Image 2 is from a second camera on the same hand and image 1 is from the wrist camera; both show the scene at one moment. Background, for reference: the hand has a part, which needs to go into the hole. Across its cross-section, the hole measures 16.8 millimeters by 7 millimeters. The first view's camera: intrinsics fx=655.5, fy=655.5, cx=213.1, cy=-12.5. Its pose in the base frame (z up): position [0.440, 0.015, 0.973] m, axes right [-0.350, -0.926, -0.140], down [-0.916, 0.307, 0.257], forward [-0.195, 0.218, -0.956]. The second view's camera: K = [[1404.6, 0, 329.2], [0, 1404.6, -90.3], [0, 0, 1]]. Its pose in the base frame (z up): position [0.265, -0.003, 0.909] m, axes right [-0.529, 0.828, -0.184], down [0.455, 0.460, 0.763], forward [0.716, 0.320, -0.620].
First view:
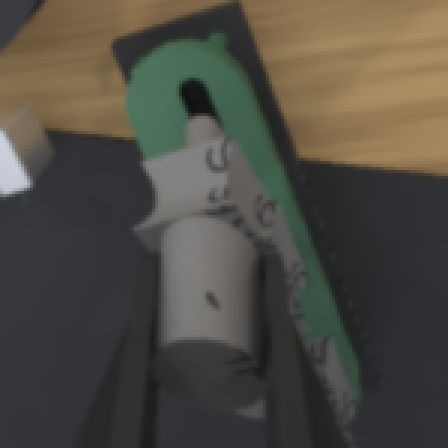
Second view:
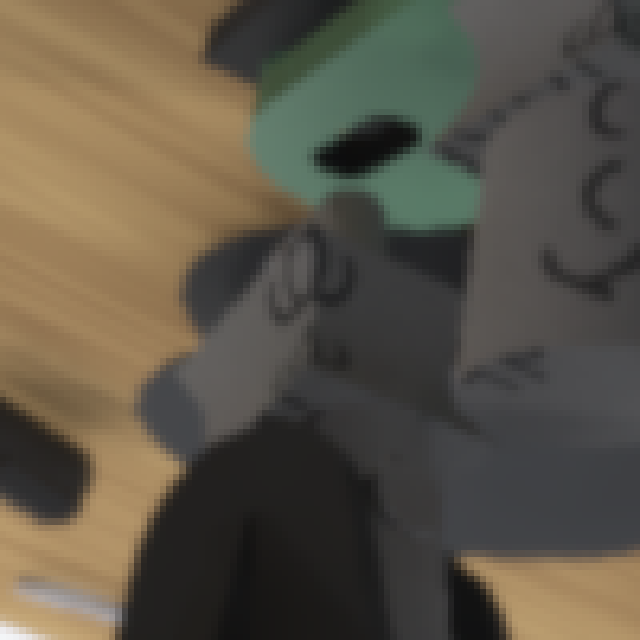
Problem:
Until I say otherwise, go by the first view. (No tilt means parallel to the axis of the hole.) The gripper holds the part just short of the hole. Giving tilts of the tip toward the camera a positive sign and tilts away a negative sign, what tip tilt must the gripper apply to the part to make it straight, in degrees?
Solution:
-15.8°
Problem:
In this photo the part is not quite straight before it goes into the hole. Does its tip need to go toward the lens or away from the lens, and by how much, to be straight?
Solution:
Away from the lens, 15.8°
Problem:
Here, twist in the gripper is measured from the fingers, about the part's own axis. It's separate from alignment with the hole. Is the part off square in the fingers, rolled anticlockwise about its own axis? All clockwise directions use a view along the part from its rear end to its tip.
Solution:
Yes
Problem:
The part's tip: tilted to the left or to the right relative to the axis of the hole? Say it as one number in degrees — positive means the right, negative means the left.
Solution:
-12.7
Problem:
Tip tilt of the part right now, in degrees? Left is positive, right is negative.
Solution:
+12.7°
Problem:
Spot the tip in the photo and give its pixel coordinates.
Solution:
(211, 141)
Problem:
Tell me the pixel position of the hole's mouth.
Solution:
(200, 109)
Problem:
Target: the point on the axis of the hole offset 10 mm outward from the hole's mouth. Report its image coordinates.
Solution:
(193, 129)
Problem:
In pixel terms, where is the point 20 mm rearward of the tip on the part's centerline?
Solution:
(211, 219)
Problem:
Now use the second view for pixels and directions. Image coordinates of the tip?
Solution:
(325, 238)
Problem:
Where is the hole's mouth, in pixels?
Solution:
(366, 148)
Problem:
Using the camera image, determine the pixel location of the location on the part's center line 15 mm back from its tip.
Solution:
(324, 360)
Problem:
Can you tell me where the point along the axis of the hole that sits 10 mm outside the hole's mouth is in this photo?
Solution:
(350, 231)
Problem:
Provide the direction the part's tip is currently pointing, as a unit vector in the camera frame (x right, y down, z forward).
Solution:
[0.00, -0.55, 0.83]
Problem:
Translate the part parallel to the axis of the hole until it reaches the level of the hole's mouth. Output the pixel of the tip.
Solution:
(348, 126)
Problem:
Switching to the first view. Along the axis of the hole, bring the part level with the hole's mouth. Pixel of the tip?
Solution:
(219, 114)
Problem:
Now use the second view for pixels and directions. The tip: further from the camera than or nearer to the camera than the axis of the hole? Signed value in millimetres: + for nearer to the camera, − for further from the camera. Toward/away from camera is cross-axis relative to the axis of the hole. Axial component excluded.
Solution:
+4
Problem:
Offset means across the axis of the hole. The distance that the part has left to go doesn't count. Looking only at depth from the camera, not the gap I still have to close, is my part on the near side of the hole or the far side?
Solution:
It's on the near side.
